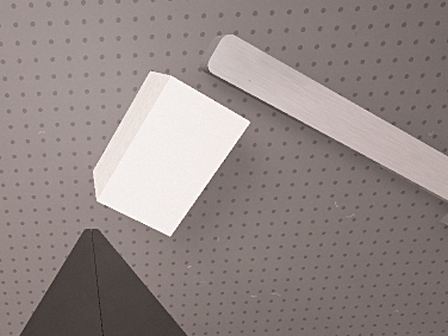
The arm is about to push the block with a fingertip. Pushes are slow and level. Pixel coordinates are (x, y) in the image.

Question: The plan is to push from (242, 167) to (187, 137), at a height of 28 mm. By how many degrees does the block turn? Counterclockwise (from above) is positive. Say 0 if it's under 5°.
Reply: 24
